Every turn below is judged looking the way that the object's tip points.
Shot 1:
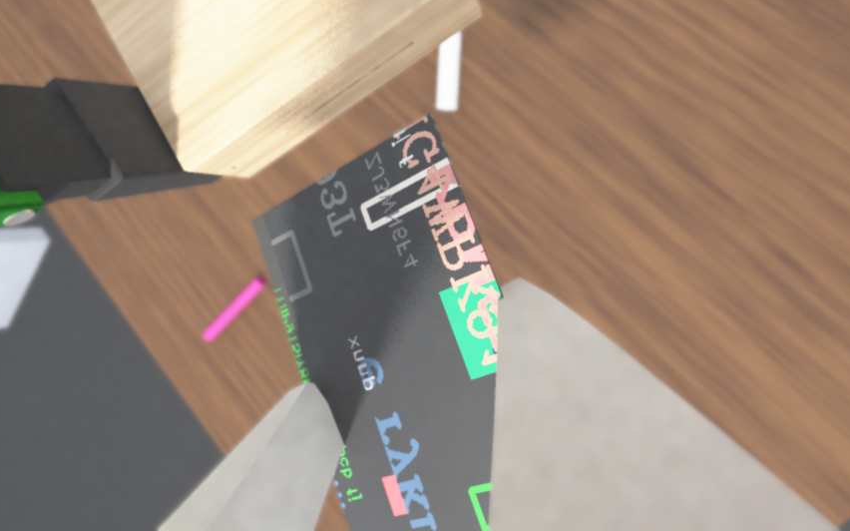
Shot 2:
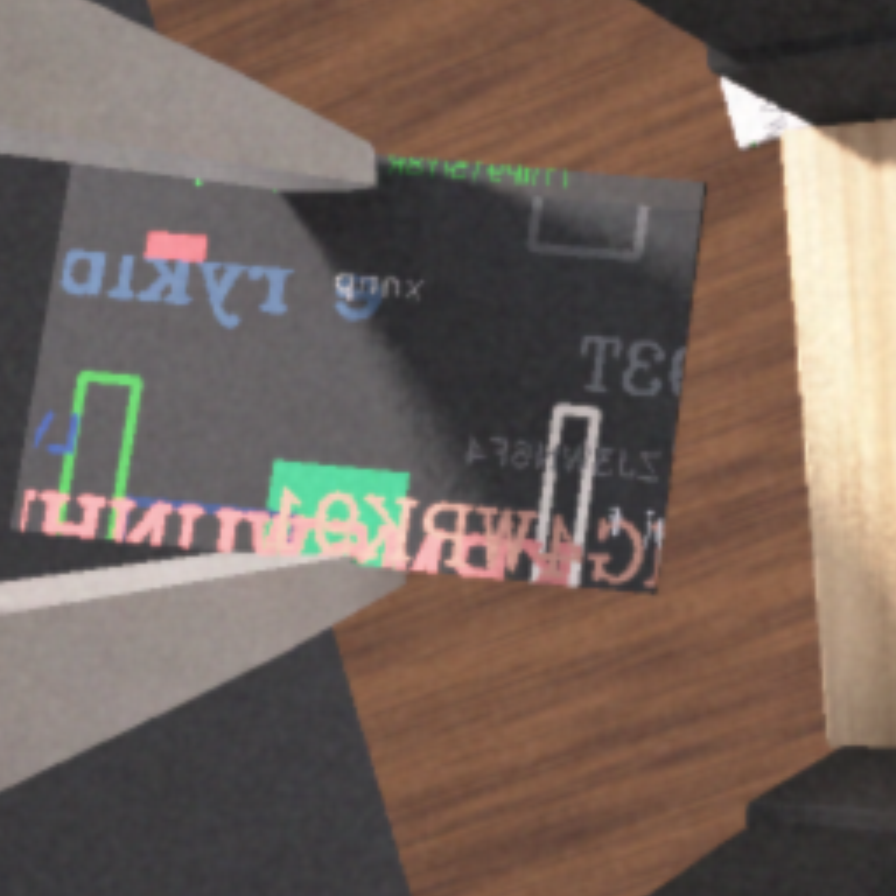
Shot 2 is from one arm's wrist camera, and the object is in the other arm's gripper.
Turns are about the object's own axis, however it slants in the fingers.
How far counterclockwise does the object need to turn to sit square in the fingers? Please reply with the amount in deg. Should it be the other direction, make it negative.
-13
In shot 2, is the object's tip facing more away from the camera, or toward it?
Toward
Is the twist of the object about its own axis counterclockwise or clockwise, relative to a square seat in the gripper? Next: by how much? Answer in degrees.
Counterclockwise, 13°
